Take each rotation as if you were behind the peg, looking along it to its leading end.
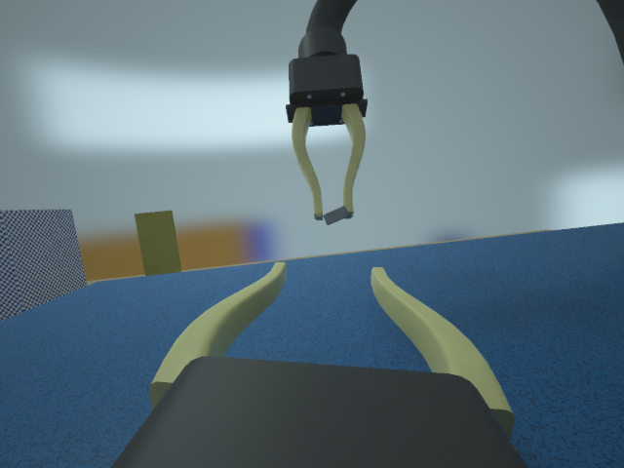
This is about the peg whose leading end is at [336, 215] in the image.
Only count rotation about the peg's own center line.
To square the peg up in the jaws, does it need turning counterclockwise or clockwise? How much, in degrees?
20 degrees counterclockwise
